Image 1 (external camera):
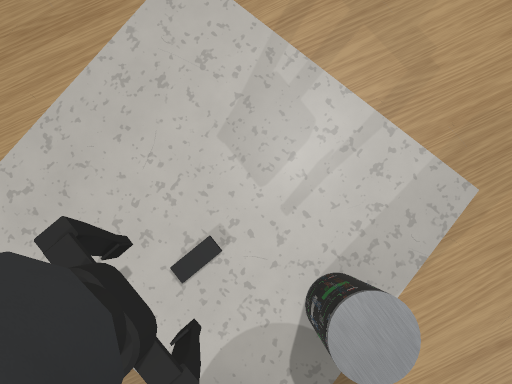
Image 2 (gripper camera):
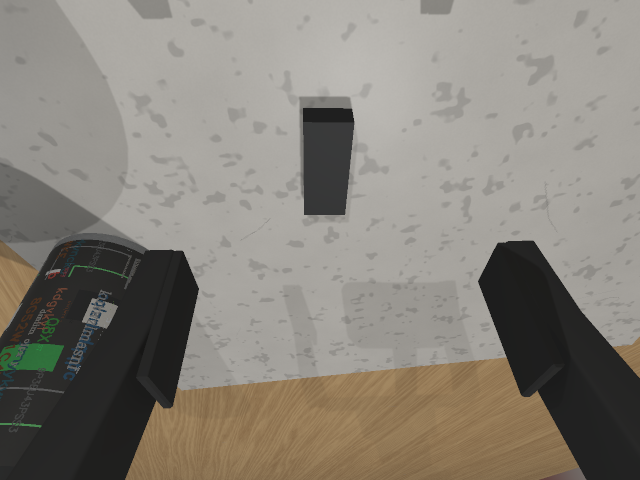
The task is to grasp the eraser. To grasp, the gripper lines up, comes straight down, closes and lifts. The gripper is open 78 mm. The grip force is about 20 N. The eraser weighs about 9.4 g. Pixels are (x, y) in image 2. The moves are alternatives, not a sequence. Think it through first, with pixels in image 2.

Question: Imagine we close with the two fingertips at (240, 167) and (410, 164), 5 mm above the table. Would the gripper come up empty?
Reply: Way in: clear.
The fingers overlap it by 6 mm from their tips.
Width at the pads: 20 mm
Once gripped, the pads press on it head-on.
Weight: about 9.4 g
Center of mass: (326, 166), 0 mm horizontally from the middle of where it's gripped
The pads can hold that.
Answer: No

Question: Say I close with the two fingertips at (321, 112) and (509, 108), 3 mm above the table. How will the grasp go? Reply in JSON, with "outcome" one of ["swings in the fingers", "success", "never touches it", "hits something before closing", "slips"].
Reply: Way in: a finger hits the eraser at (317, 139).
Answer: {"outcome": "hits something before closing"}

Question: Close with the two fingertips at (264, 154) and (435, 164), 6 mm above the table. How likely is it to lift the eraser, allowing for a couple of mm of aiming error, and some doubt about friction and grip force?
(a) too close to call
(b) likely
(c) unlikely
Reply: Way in: clear.
The fingers overlap it by 5 mm from their tips.
Width at the pads: 21 mm
Once gripped, the pads press on it head-on.
Weight: about 9.4 g
Center of mass: (326, 166), 5 mm horizontally from the middle of where it's gripped
The pads can hold that.
Answer: b

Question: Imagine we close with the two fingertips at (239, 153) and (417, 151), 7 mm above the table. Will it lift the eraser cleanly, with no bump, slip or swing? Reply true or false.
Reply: Way in: clear.
The fingers overlap it by 4 mm from their tips.
Width at the pads: 20 mm
Once gripped, the pads press on it head-on.
Weight: about 9.4 g
Center of mass: (326, 166), 8 mm horizontally from the middle of where it's gripped
The pads can hold that.
Answer: true

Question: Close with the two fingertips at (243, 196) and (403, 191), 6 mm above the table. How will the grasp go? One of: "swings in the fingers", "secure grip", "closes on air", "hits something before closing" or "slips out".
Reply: Way in: clear.
The fingers overlap it by 5 mm from their tips.
Width at the pads: 20 mm
Once gripped, the pads press on it head-on.
Weight: about 9.4 g
Center of mass: (326, 166), 16 mm horizontally from the middle of where it's gripped
The pads can hold that.
Answer: secure grip

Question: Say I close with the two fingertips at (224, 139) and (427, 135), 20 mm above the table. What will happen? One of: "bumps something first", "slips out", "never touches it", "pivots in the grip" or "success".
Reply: Way in: clear.
Between the pads: nothing. They close 9 mm short of it.
Answer: never touches it

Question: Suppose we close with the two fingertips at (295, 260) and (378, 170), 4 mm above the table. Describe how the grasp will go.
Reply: Way in: clear.
The fingers overlap it by 7 mm from their tips.
They only catch its edge, so the first finger pushes it aside.
Answer: A finger catches its edge, and pushes it aside.

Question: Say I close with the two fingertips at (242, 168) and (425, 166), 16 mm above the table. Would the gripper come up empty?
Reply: Way in: clear.
Between the pads: nothing. They close 5 mm short of it.
Answer: Yes
